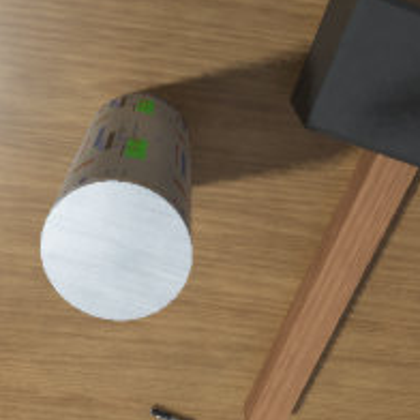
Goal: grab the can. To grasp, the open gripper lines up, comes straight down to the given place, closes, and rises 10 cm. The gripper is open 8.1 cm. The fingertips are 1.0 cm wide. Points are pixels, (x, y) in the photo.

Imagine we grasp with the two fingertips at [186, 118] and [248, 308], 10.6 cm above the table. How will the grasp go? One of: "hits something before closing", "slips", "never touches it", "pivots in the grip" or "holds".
never touches it
